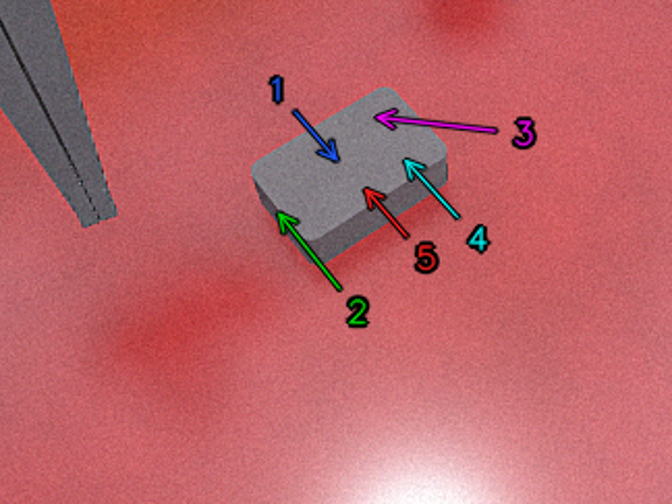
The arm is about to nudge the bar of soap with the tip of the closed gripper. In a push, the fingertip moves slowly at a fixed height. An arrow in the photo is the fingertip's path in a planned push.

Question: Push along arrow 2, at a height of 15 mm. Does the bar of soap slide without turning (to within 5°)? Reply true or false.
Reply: false

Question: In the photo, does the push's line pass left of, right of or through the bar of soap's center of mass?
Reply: Left of it

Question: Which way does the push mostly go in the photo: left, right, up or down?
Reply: up

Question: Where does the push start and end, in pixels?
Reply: From [339, 288] to [279, 214]
